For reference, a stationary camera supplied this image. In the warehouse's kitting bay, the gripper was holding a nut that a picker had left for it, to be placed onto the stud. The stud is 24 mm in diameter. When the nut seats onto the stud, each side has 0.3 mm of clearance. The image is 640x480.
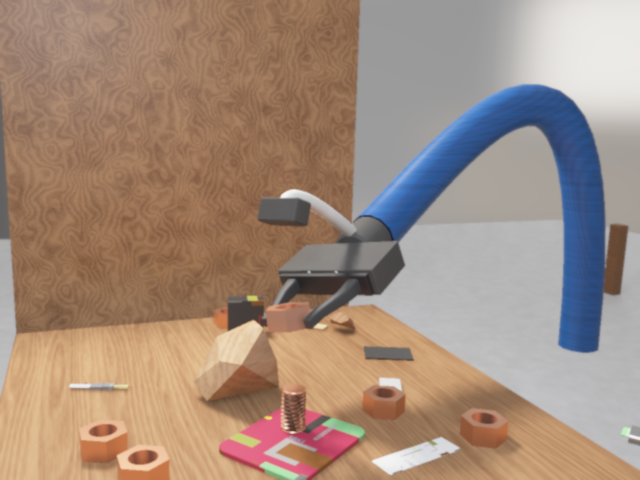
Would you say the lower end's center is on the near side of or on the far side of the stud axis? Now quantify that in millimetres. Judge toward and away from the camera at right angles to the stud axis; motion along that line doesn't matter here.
Unclear from this view: probably between 5.0 mm to the near side and 5.0 mm to the far side. I'd look again from closer, or from another side.
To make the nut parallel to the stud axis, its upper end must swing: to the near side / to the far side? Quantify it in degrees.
7° to the near side
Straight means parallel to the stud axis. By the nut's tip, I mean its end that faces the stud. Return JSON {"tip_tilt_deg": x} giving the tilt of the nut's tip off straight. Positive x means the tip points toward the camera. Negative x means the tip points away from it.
{"tip_tilt_deg": 7}
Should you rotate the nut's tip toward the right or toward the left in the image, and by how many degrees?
Toward the left, 8°
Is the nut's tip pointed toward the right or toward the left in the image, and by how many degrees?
Toward the right, 8°
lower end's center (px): [290, 327]
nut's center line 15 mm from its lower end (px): [288, 312]
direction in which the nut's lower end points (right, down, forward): [0.12, 0.99, 0.06]
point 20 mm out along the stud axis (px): [294, 368]
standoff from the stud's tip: 59.7 mm
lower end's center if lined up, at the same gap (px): [295, 328]
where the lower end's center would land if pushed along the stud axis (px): [289, 387]
